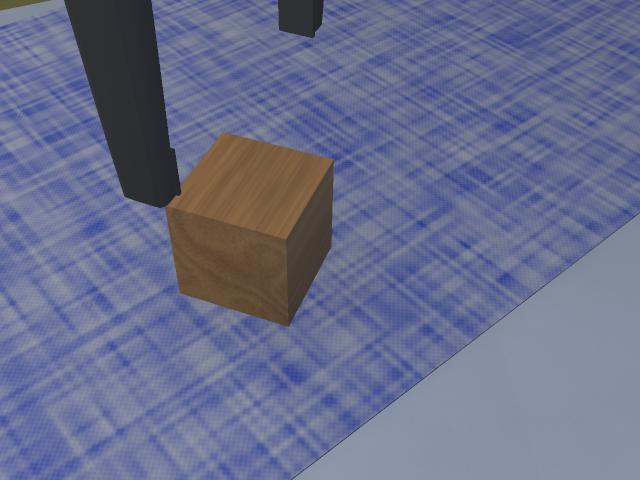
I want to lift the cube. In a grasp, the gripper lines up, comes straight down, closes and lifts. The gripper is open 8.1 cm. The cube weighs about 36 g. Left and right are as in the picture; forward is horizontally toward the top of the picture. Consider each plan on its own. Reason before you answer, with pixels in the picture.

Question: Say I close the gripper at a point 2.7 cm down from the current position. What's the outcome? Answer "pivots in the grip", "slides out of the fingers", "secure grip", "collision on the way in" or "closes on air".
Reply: Open fingertips: (173, 263) and (296, 106)
Their height above the table: 4.2 cm
Way in: clear.
Between the pads: nothing. They close 0.2 cm short of it.
Answer: closes on air

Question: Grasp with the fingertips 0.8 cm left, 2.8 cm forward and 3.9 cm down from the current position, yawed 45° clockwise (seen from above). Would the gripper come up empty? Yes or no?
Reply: Open fingertips: (109, 179) and (336, 126)
Their height above the table: 2.9 cm
Way in: clear.
The fingers overlap it by 1.0 cm from their tips.
They only catch its edge, so the first finger pushes it aside.
Answer: Yes

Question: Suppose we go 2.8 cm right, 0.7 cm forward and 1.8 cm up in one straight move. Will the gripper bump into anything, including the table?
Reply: Path of the gripper's tip: (236, 101) to (336, 30)
Height above the table: 6.9 cm to 8.7 cm
Nothing is in the way.
Answer: No

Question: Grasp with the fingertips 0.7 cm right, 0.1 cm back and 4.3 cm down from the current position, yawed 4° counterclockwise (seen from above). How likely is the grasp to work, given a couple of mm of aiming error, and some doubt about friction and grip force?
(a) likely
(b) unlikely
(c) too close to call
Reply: Open fingertips: (214, 309) and (310, 145)
Their height above the table: 2.5 cm
Way in: clear.
The fingers overlap it by 1.4 cm from their tips.
Width at the pads: 3.9 cm
Once gripped, the pads press on it head-on.
Weight: about 36 g
Center of mass: (255, 227), 0.5 cm horizontally from the middle of where it's gripped
The pads can hold that.
Answer: a
